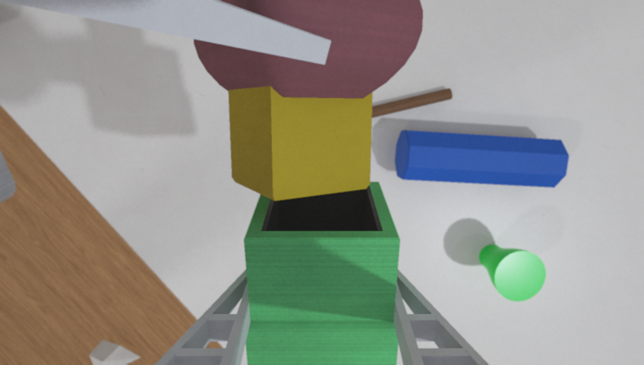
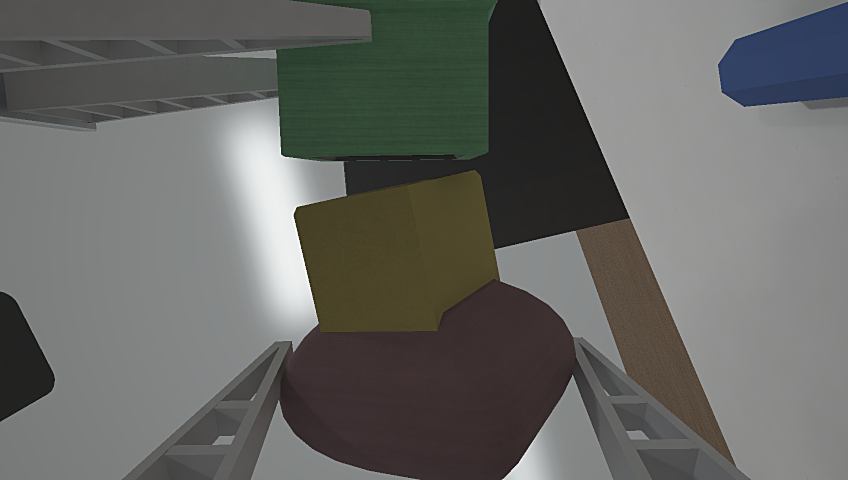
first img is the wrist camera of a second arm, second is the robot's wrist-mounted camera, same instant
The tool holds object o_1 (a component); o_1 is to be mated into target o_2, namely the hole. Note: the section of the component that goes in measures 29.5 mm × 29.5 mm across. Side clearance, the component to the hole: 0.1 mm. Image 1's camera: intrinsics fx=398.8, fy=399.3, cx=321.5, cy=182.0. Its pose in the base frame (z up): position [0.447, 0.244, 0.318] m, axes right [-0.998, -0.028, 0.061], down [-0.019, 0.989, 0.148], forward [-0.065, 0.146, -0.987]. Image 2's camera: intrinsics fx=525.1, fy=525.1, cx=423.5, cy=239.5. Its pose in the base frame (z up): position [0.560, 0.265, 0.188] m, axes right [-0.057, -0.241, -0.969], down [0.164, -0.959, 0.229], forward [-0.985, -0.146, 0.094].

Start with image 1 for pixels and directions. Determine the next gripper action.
Swing the component's back end 11° nearer to the camera, pivoting on its leading end. Twist it 32° clockwise, as seen from its back end. Move the component 6.9 mm to the right. Then slide it straight in.

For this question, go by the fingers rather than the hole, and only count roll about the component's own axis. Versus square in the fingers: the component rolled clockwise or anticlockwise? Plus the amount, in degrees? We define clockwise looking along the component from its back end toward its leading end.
Anticlockwise, 32°

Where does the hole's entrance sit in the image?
(321, 205)

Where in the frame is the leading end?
(298, 185)

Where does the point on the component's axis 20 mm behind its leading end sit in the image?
(297, 115)

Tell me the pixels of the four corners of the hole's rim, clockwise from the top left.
(277, 186), (366, 186), (378, 229), (265, 229)

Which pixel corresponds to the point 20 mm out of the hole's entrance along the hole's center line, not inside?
(321, 140)

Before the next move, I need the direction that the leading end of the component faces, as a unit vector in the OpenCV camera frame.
[0.00, 0.98, 0.19]

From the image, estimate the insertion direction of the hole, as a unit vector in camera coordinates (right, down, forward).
[0.00, 0.93, 0.37]

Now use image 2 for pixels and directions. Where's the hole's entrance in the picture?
(391, 158)

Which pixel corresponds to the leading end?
(389, 187)

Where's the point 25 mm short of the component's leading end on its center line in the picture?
(412, 299)

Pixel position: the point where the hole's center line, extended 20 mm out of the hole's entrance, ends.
(393, 245)

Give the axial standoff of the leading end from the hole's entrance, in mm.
6.5 mm

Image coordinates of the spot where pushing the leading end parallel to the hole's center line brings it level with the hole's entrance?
(388, 157)

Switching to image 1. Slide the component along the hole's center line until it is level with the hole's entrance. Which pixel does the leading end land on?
(298, 205)
